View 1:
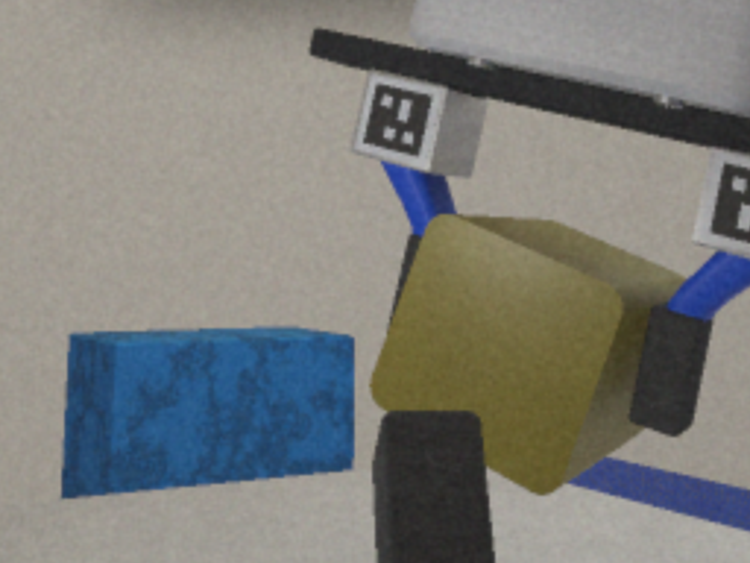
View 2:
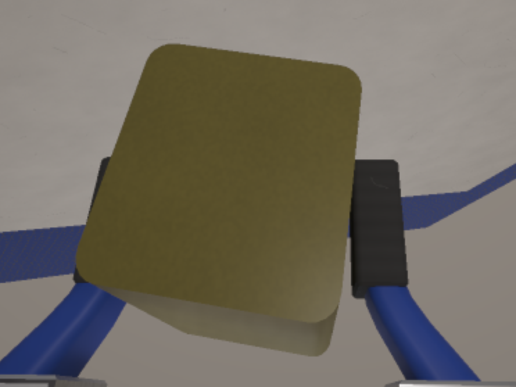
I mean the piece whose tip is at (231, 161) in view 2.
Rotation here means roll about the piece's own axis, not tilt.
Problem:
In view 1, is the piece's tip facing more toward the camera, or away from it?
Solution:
Toward
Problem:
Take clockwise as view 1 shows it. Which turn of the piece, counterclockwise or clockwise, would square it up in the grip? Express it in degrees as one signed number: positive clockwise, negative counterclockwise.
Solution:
-8
